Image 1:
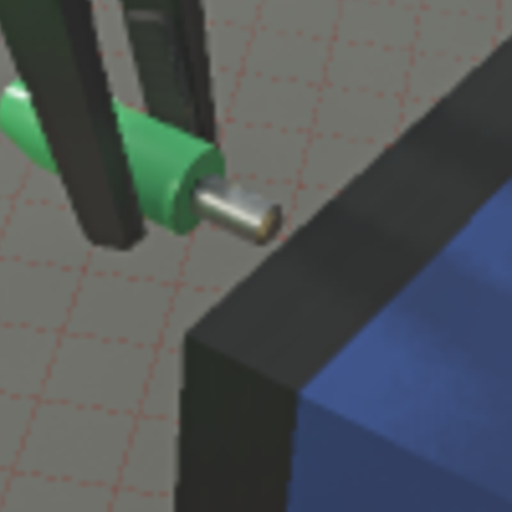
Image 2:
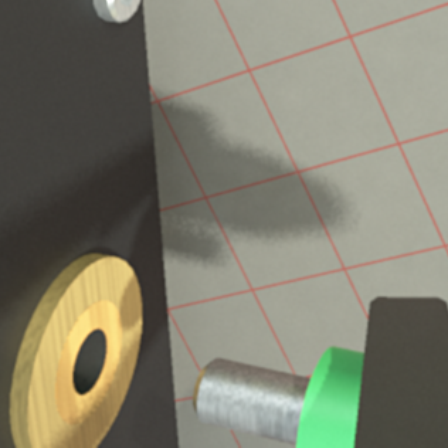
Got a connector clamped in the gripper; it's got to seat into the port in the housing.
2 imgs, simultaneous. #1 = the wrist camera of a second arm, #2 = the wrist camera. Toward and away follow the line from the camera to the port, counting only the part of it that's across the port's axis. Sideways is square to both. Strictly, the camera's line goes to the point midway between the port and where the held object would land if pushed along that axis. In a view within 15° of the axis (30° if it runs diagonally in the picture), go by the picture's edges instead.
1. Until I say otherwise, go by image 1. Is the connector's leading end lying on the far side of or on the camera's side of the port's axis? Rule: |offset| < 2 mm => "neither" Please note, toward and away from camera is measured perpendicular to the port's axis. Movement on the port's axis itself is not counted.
neither
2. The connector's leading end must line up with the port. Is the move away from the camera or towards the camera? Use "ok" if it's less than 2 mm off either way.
ok
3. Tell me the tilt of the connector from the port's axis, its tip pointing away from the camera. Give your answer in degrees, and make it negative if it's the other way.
0
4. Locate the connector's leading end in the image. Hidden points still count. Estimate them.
(274, 228)
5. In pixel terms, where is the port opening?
(355, 267)
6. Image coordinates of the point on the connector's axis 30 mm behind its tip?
(72, 132)
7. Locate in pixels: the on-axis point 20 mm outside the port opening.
(214, 199)
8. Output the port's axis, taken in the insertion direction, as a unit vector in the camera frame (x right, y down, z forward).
[0.84, 0.39, -0.39]
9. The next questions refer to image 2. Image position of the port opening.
(90, 361)
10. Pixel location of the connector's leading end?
(202, 387)
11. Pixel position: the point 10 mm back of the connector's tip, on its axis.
(309, 412)
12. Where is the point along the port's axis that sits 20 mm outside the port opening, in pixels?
(294, 409)
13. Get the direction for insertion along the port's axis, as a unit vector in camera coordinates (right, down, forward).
[-0.95, -0.11, 0.29]
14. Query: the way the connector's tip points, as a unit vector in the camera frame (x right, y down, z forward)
[-0.95, -0.11, 0.29]
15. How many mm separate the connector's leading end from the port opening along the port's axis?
11.3 mm
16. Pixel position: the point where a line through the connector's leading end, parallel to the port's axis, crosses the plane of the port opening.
(90, 361)
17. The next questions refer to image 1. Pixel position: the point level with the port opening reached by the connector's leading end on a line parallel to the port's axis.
(355, 267)
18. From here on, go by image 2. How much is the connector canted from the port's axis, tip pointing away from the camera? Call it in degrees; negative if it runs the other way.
0
